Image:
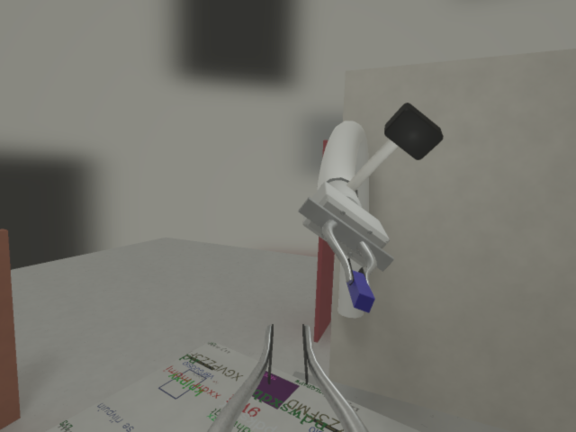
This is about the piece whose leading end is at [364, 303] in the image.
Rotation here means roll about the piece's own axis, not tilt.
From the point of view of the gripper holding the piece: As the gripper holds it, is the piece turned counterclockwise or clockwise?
clockwise
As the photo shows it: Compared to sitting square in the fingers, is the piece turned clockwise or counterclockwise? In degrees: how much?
17° counterclockwise
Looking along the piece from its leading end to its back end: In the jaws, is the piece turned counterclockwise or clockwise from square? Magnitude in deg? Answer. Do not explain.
17° counterclockwise
